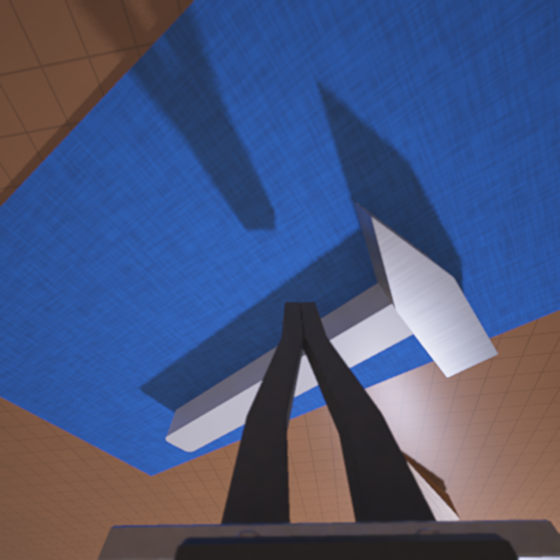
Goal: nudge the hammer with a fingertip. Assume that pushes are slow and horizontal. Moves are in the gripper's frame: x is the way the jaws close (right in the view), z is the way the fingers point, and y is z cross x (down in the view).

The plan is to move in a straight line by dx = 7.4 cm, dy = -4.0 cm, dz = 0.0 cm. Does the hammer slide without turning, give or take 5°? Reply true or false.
false
